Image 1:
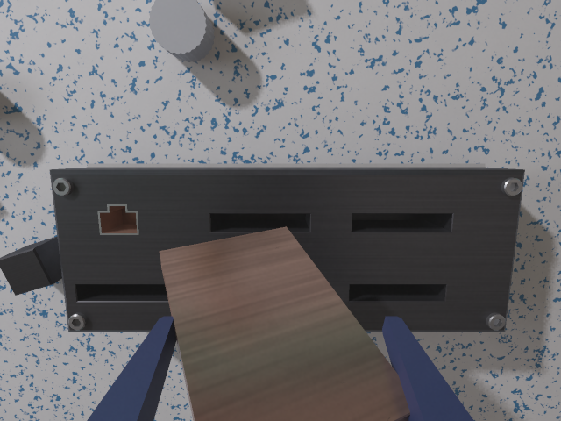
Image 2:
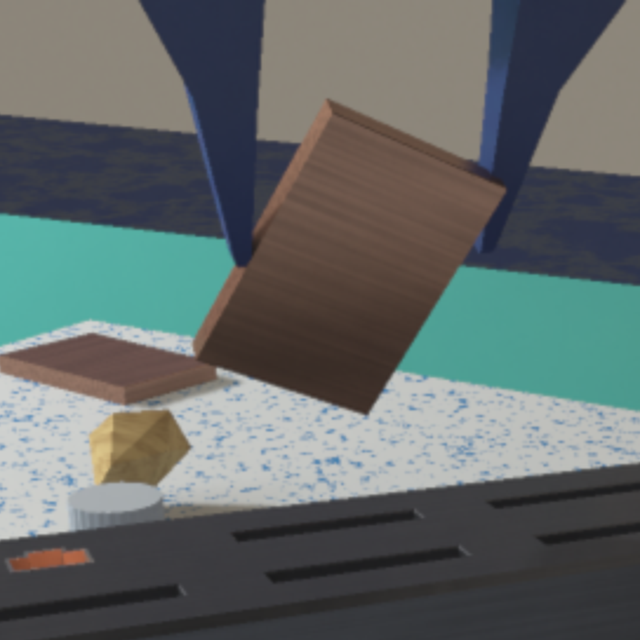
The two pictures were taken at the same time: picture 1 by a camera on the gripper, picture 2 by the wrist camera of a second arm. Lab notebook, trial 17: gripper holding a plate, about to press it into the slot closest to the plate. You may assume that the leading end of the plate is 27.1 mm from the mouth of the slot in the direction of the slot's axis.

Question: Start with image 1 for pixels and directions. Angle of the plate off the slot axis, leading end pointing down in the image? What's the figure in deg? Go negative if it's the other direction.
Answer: -23
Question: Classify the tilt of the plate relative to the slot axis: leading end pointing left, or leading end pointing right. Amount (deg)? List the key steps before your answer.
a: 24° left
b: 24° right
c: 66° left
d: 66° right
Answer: Leading end at x=227, y=245
30 mm back along its center line: x=273, y=342
If it were straight, that would be at x=198, y=295
The difference has a component of 70.0 px right
At about 5.72 px/mm, that's 70.0 / 5.72 = 12.2 mm
Its tail end leans asin(12.2 / 30) = 24° that way, so its leading end points left
=> a
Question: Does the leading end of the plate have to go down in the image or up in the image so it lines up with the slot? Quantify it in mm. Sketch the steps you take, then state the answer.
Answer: Leading end at x=227, y=245, slot at x=260, y=223
Gap along the axis ≈ 27.1 mm
Pushed straight in, it lands at x=240, y=223
Its miss has a component of 0.5 px down in the image
Scale that way ≈ 2.92 px/mm
Offset = 0.5 / 2.92 = 0.2 mm
=> Up, 0.2 mm
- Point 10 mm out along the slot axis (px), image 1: x=258, y=229
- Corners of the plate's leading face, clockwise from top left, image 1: x=158, y=250, x=286, y=226, x=284, y=241, x=161, y=267
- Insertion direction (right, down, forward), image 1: [0.00, -0.17, 0.99]
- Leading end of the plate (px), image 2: x=281, y=381
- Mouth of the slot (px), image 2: x=328, y=525
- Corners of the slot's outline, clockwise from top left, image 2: x=231, y=532, x=413, y=509, x=423, y=517, x=238, y=541
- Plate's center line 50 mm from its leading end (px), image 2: x=419, y=145
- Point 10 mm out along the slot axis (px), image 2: x=325, y=471
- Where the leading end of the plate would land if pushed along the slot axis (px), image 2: x=291, y=530
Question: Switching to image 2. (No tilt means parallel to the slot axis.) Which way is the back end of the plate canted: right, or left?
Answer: It's canted right.
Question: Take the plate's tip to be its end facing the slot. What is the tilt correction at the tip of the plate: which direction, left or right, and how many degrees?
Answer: Right, 29°
